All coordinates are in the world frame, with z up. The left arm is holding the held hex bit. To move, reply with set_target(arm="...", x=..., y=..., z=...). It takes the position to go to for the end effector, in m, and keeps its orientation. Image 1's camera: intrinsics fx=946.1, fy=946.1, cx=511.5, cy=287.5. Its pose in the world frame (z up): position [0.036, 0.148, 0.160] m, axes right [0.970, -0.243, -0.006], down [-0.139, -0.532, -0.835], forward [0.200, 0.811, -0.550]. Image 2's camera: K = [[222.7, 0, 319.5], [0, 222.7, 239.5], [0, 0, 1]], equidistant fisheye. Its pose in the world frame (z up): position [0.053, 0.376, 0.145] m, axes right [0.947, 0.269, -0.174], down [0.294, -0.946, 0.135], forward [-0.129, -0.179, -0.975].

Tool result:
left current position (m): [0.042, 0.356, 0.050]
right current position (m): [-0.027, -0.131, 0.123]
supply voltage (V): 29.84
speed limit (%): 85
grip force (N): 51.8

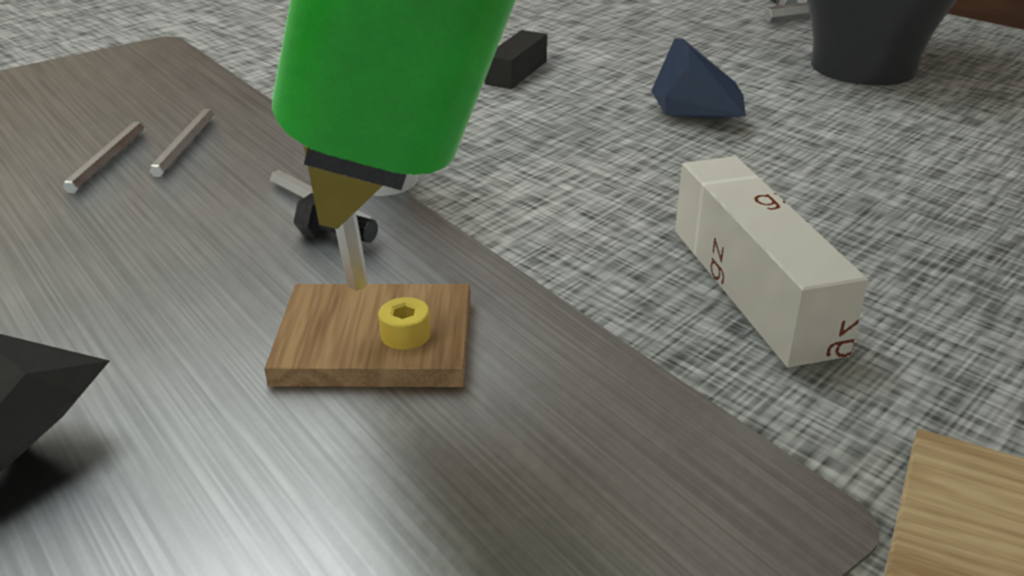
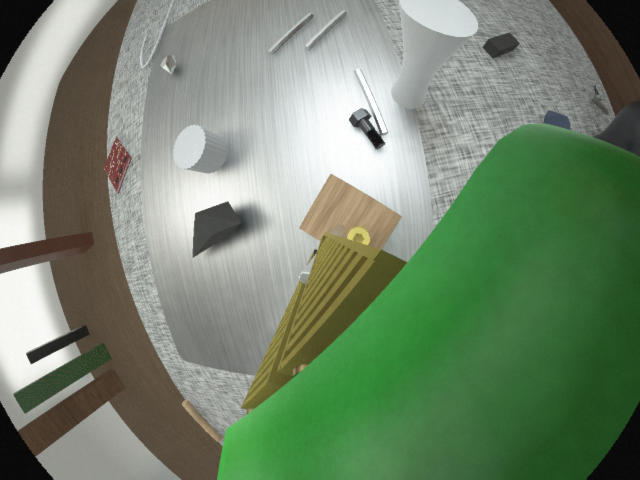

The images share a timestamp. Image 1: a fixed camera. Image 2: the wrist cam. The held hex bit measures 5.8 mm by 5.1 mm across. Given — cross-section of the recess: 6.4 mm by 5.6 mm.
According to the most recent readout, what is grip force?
51.8 N
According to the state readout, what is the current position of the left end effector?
[0.042, 0.356, 0.050]
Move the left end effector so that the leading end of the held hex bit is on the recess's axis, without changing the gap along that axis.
set_target(arm="left", x=0.053, y=0.353, z=0.050)
